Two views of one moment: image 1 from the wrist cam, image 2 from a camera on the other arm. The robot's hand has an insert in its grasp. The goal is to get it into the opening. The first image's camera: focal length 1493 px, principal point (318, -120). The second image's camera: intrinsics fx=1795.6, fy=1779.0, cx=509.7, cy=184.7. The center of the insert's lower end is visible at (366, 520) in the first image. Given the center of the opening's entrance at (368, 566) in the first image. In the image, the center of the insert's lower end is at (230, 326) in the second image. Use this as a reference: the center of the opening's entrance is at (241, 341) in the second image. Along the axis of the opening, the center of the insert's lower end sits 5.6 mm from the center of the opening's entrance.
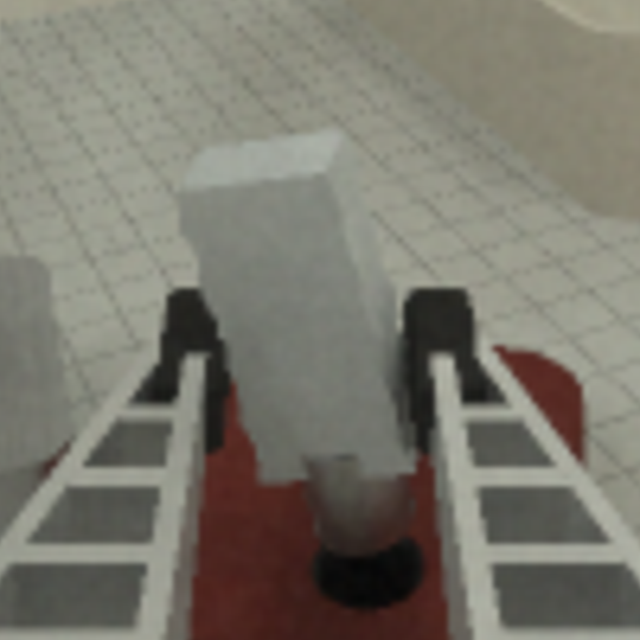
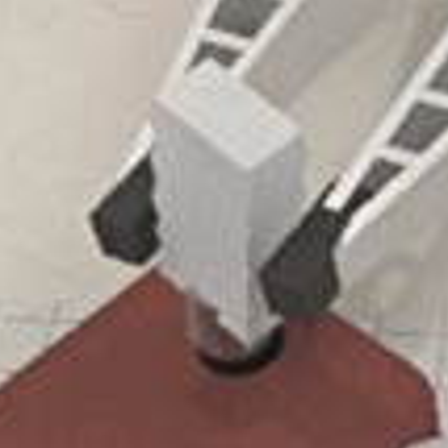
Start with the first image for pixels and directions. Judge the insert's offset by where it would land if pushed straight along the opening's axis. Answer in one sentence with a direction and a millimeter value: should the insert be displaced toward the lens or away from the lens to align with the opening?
It should be displaced 1.7 mm toward the lens.
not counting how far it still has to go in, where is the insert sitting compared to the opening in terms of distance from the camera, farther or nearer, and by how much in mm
farther, 1.7 mm
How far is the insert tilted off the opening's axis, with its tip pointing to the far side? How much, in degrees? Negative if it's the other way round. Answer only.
0
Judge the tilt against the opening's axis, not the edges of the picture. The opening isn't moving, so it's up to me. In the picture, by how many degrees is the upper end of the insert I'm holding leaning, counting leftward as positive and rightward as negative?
11°
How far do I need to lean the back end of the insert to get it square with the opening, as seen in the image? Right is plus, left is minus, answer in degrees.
11°
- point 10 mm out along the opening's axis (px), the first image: (364, 499)
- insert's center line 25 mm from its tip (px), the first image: (317, 350)
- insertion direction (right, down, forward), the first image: [0.06, 0.96, 0.27]
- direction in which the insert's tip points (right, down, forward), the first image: [0.25, 0.93, 0.26]
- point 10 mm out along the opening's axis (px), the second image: (231, 301)
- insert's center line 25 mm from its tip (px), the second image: (229, 230)
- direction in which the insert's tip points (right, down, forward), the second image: [-0.12, 0.62, 0.77]
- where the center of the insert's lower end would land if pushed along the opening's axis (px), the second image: (235, 348)
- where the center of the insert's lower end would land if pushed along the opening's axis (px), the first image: (368, 557)
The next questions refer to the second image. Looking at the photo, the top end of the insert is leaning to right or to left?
right
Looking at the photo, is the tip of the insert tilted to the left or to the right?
To the left.
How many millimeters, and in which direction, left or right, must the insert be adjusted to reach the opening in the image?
1.2 mm, right
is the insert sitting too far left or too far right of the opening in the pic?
too far left
